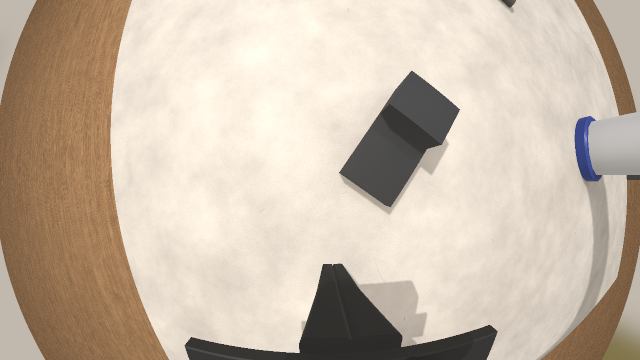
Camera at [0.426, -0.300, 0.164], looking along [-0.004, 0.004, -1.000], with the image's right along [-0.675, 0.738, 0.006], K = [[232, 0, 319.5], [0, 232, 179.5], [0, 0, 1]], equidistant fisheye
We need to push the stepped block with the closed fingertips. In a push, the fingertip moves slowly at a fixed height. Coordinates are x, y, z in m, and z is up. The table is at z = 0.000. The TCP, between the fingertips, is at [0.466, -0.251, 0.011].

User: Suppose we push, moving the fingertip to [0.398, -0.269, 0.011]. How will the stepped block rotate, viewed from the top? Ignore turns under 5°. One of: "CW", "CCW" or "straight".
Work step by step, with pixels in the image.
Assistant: The push goes from [332, 269] to [380, 179].
In the image, it goes mostly up.
The center of mass is at [404, 131].
The push's line passes through the center of mass.
Pushing up, through the center of mass, slides it with almost no turn.
Answer: straight

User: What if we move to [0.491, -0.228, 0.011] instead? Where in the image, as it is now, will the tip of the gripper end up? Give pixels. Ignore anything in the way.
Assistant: [330, 310]

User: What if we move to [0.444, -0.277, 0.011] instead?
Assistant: [325, 222]

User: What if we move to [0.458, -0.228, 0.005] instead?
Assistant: [361, 277]
